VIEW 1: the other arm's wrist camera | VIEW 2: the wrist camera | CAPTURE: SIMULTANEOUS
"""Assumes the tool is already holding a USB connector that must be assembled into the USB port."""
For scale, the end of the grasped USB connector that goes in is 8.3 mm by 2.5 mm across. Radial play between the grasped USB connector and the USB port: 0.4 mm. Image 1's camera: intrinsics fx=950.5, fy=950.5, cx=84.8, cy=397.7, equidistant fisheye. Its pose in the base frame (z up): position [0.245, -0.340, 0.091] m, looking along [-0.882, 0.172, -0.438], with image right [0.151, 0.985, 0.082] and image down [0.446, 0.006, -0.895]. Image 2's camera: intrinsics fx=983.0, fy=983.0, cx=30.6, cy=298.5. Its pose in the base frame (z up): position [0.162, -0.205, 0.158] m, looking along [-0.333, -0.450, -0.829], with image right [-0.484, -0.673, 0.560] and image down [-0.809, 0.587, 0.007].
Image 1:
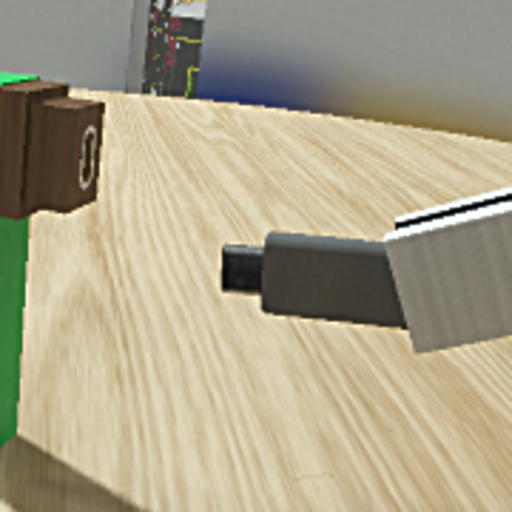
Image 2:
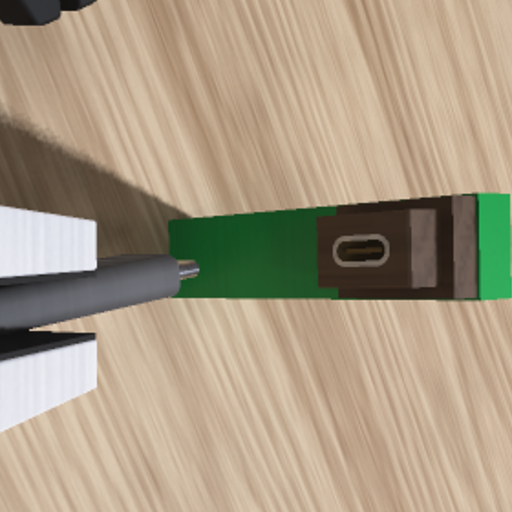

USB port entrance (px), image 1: (87, 157)
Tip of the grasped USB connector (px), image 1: (222, 268)
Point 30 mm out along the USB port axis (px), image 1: (262, 190)
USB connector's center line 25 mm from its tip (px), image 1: (374, 283)
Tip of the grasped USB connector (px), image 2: (179, 268)
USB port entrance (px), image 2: (360, 250)
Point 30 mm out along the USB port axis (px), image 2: (222, 254)
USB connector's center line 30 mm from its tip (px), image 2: (32, 298)
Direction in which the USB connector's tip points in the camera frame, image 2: [0.76, -0.16, 0.63]
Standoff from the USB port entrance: 25 mm
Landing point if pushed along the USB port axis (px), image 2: (288, 264)
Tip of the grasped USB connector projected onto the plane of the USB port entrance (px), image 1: (85, 238)
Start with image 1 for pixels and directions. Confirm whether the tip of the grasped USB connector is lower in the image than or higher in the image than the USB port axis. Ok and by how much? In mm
Lower, 14 mm
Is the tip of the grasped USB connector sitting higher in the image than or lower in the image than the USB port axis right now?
Lower
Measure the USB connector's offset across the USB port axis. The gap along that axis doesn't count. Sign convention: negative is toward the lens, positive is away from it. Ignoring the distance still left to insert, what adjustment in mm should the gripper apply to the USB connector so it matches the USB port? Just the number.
-6
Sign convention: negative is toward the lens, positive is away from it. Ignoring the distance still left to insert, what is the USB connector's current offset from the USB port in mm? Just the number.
6
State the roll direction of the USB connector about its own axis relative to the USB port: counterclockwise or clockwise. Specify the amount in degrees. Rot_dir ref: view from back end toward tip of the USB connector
Clockwise, 2°
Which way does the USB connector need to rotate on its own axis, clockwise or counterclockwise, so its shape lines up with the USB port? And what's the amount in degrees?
Counterclockwise, 2°
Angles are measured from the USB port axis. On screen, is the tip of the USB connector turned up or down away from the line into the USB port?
down
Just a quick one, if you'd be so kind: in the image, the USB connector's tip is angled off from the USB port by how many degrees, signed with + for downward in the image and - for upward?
+7°
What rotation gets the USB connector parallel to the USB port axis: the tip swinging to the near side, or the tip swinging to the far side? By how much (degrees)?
Far side, 5°
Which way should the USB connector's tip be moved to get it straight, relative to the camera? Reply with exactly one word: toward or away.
away
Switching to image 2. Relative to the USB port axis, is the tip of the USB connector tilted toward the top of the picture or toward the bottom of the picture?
Up
